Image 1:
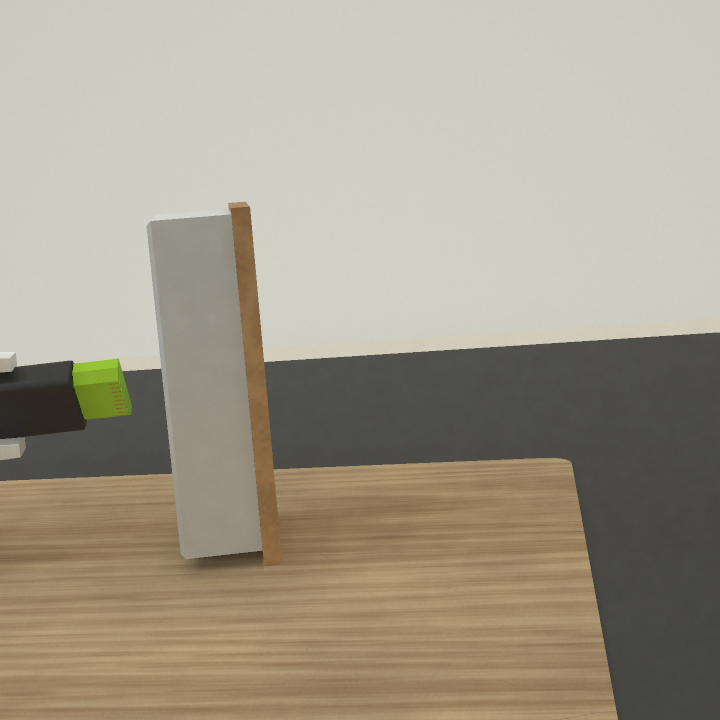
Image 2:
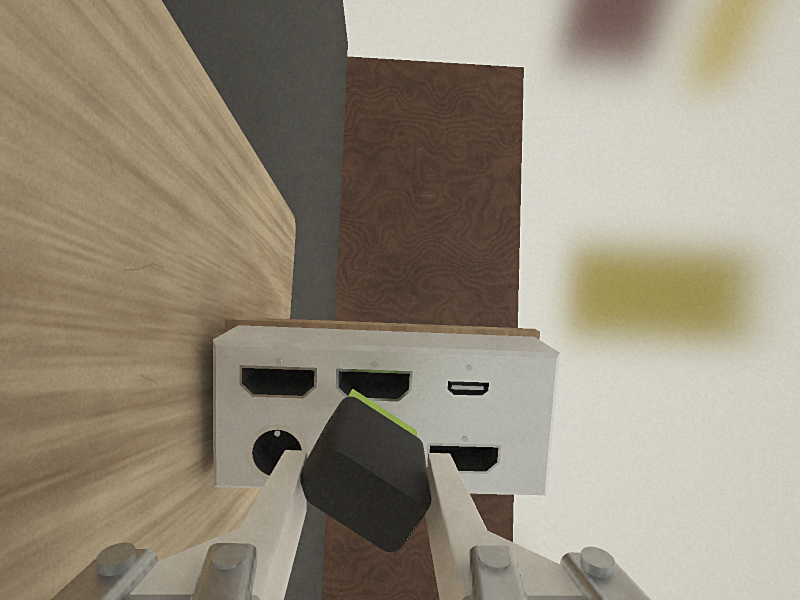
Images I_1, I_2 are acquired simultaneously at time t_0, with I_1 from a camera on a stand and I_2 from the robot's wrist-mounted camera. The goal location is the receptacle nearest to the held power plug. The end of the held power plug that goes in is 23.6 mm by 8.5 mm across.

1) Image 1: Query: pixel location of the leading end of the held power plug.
(124, 389)
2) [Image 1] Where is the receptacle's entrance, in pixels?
(168, 387)
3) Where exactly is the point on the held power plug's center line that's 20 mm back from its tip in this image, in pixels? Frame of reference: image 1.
(71, 396)
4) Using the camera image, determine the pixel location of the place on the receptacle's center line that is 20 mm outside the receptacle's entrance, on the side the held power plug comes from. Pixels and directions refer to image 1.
(115, 392)
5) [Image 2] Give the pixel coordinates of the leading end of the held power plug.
(377, 420)
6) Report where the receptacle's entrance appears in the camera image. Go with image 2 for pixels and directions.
(373, 385)
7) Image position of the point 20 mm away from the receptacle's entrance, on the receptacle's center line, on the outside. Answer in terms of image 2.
(372, 405)
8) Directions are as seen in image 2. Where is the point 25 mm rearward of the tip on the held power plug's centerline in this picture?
(372, 448)
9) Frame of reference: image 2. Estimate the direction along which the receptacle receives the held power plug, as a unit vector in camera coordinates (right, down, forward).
[-0.03, -0.12, 0.99]
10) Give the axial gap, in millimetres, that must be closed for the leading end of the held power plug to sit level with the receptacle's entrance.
16 mm
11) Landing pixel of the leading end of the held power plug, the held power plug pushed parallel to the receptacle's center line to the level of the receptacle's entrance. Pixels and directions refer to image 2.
(377, 402)
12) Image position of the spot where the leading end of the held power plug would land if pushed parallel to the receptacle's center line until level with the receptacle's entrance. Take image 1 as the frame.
(167, 385)
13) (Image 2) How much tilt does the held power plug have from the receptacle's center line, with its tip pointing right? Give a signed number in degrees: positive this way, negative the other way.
2
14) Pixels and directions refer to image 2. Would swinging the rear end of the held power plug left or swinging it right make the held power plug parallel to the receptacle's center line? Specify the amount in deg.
2° right
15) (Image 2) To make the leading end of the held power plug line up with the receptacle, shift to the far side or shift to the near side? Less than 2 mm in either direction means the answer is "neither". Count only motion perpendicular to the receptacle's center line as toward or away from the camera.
near side
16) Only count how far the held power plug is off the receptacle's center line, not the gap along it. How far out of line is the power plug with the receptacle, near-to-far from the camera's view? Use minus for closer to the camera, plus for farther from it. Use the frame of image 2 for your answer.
+6 mm
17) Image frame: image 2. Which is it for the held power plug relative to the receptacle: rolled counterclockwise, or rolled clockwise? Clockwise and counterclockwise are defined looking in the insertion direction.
clockwise
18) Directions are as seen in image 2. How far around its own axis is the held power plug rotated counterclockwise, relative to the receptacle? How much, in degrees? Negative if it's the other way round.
-30
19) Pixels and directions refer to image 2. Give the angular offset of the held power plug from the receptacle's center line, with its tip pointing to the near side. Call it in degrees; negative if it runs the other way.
-6
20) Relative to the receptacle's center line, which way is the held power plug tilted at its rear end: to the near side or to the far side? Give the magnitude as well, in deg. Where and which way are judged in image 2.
6° to the near side
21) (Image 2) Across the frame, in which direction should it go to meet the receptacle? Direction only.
left
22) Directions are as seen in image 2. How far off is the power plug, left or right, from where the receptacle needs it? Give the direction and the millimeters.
2 mm right
